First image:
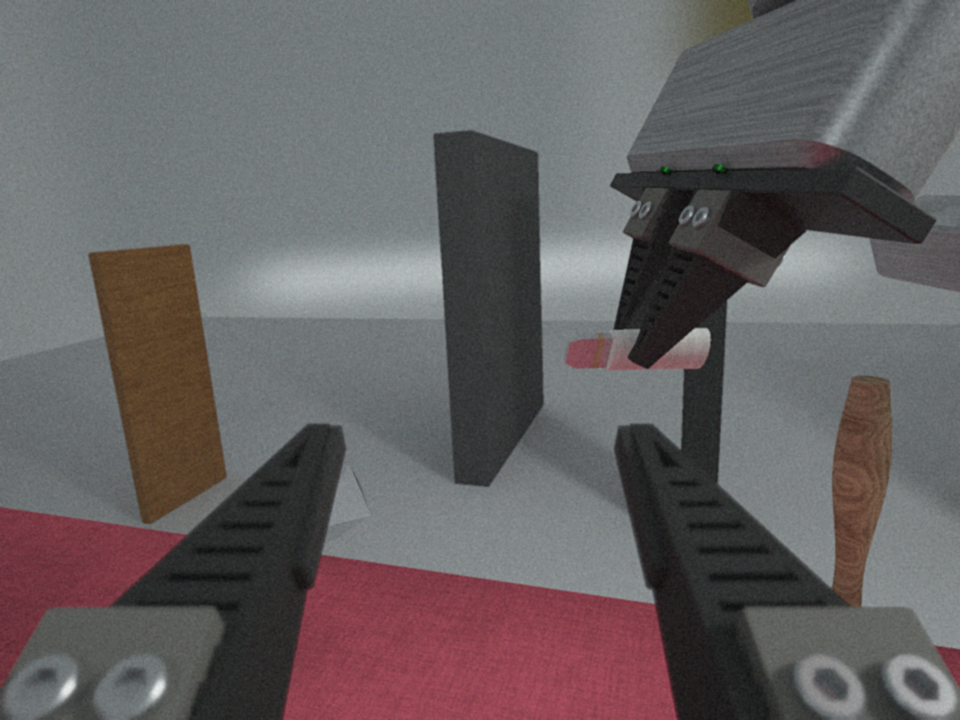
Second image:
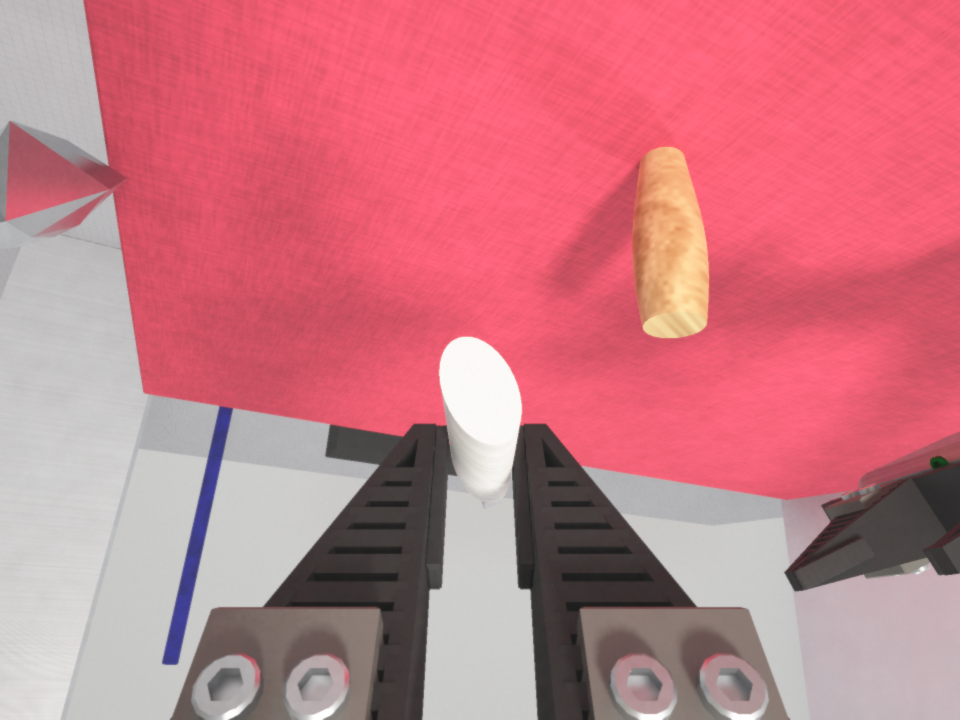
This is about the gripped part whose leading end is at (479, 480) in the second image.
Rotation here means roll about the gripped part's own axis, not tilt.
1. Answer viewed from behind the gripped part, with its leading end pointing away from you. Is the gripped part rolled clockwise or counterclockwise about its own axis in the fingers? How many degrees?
22° counterclockwise
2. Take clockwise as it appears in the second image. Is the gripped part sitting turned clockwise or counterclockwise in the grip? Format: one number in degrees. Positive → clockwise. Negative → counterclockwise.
-22
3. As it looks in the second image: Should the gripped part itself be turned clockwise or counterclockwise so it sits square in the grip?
clockwise
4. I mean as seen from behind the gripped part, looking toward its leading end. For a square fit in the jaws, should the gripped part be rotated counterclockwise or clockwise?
clockwise
